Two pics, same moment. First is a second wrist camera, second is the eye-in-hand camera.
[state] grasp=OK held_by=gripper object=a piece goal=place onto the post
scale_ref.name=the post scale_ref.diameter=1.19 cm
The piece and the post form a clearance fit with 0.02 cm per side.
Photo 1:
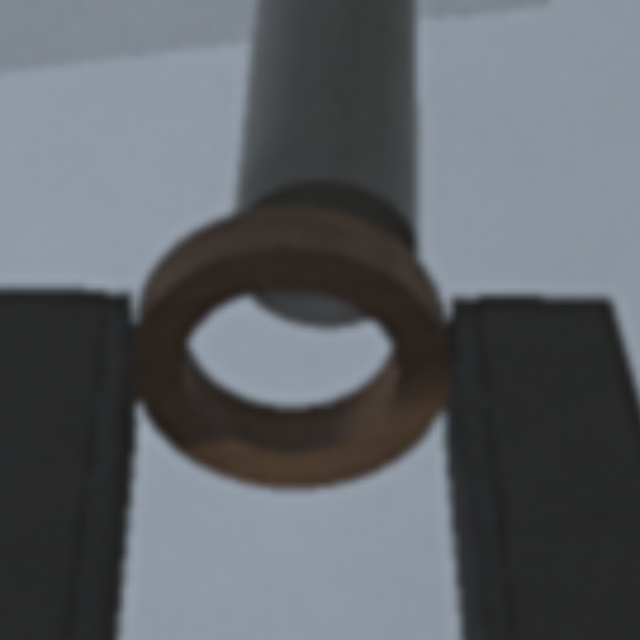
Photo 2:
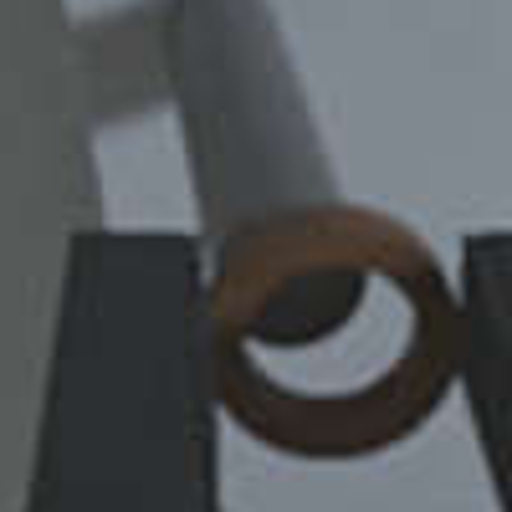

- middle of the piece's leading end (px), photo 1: [289, 327]
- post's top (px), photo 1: [323, 256]
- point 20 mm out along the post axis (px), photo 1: [312, 487]
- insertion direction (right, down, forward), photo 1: [0.14, -0.55, 0.83]
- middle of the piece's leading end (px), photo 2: [326, 318]
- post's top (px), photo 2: [290, 278]
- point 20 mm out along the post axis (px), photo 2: [326, 402]
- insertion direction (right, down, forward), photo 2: [-0.04, -0.27, 0.96]
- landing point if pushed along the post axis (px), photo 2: [314, 278]
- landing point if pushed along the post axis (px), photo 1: [294, 254]
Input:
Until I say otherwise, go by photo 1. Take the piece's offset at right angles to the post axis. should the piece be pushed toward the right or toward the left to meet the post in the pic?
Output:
toward the right
